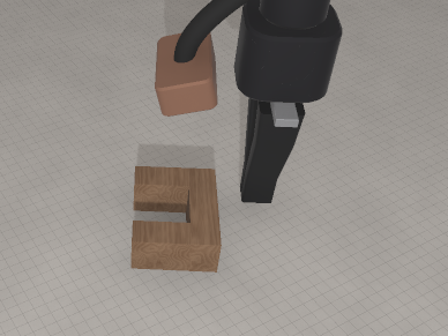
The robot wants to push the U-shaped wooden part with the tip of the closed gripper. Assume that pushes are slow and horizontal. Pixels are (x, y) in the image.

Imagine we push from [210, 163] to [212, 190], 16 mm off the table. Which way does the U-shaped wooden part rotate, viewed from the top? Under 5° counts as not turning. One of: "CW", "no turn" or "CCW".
CW
